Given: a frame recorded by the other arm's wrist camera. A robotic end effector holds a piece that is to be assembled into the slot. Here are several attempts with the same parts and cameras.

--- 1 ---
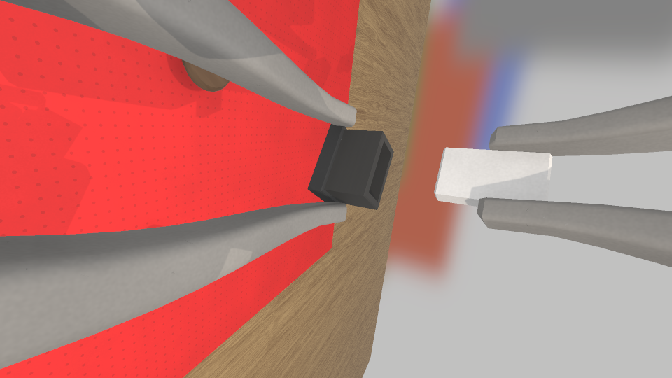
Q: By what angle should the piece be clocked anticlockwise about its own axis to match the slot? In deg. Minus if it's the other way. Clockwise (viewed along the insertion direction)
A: 0
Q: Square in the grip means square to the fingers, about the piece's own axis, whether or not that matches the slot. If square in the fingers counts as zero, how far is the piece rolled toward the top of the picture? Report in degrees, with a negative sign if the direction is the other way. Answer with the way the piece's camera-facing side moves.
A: -2
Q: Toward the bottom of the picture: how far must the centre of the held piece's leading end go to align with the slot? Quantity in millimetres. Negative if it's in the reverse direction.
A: 1.6
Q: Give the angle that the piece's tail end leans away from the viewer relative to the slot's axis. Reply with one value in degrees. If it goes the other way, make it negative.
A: 0
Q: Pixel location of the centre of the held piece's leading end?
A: [439, 173]

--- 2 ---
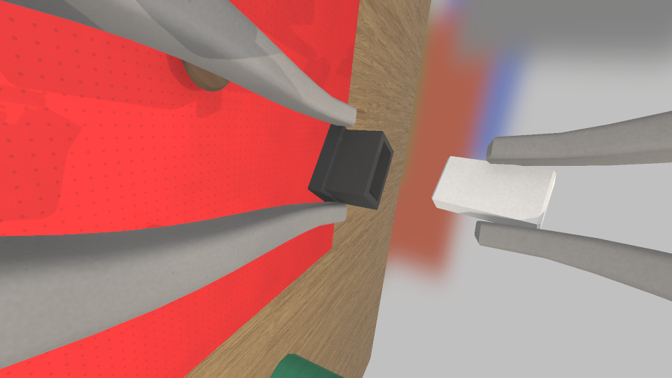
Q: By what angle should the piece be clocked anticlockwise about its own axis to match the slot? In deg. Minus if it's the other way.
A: 5
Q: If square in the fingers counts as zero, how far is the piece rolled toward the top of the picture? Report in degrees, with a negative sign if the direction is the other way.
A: 18
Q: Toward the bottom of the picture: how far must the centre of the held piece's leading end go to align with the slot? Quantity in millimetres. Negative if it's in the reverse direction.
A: -1.0
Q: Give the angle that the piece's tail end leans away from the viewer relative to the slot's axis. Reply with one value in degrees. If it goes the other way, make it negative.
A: -10
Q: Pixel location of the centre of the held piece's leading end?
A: [441, 181]

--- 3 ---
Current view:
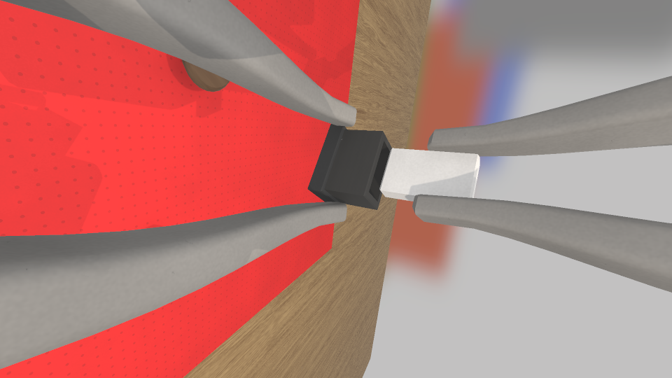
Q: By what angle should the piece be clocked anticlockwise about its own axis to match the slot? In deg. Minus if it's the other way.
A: 0
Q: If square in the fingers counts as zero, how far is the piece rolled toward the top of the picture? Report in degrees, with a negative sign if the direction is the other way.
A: 0
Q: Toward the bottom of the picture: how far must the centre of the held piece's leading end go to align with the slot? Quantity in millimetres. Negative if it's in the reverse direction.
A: 0.0
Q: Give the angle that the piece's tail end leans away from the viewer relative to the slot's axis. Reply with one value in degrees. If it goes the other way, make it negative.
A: 0
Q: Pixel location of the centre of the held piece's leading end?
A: [386, 172]

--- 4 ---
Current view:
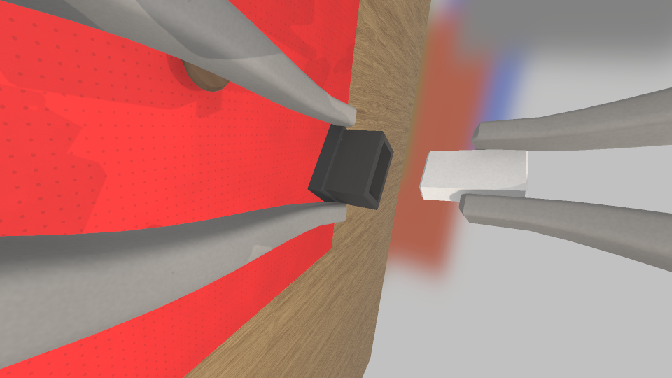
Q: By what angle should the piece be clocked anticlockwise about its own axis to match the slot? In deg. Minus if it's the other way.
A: 18
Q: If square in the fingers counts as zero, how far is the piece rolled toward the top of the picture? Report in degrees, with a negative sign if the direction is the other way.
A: 18
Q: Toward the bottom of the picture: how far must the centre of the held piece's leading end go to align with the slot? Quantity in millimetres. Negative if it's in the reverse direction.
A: 0.8
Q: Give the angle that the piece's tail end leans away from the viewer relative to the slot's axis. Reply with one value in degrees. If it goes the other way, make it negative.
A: -1
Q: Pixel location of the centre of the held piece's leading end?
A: [424, 174]

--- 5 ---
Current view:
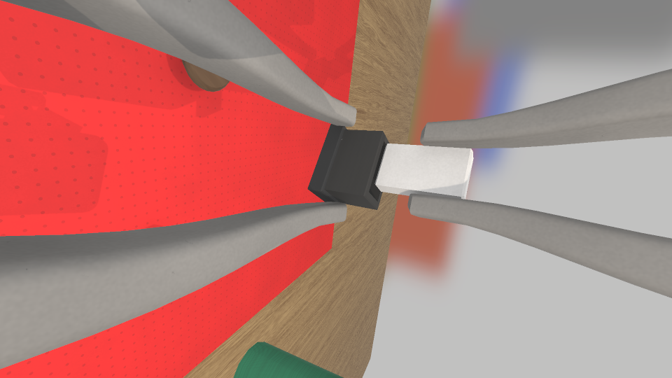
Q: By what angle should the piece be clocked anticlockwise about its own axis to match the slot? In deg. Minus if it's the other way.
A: 0
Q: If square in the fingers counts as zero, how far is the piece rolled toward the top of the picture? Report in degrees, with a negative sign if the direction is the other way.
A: 11
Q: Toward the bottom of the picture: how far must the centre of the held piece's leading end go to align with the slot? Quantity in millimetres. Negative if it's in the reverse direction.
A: 1.7
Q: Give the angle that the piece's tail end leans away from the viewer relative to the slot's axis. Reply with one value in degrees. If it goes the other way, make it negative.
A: 0
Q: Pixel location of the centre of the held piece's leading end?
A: [382, 167]

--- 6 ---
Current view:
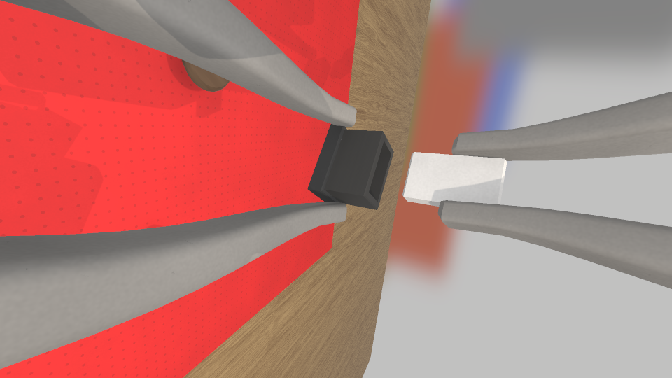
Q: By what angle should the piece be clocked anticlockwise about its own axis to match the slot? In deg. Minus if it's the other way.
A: -5
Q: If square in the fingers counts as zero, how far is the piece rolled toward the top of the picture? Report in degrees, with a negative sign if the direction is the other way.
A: -5
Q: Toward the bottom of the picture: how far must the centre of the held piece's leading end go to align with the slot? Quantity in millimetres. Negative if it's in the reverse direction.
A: -0.7
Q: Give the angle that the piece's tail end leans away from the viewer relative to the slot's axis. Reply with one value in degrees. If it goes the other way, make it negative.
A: 0
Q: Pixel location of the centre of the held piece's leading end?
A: [408, 176]

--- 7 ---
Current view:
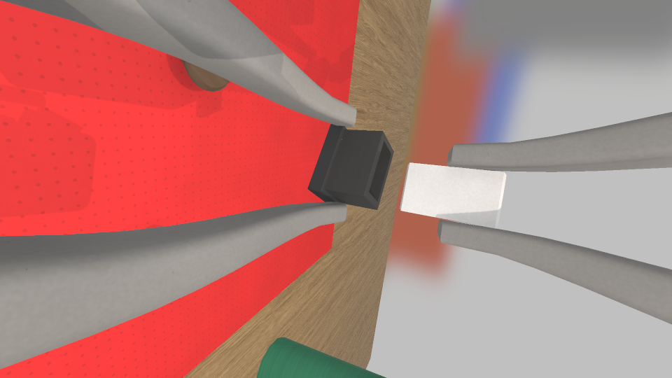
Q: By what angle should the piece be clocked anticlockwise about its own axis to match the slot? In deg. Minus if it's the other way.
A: -15
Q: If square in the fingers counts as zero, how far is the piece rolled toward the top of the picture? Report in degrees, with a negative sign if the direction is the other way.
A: 1
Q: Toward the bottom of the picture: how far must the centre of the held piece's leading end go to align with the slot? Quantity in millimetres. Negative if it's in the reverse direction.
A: -4.8
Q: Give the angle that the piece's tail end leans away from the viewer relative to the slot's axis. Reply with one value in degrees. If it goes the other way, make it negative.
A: 0
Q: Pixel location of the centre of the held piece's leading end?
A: [405, 187]

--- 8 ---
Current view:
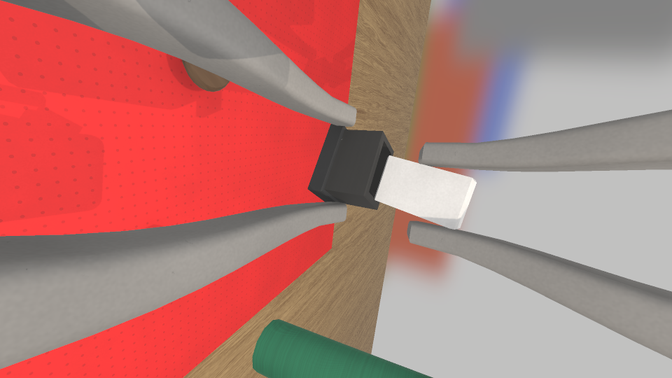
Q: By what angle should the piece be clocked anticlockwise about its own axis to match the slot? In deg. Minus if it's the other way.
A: -19
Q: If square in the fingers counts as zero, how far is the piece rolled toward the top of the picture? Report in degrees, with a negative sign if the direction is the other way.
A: 0
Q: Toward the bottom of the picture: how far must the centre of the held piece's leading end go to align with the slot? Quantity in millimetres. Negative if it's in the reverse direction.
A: -2.4
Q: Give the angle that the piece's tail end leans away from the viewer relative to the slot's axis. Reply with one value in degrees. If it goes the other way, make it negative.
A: -4
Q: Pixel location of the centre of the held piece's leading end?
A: [383, 178]
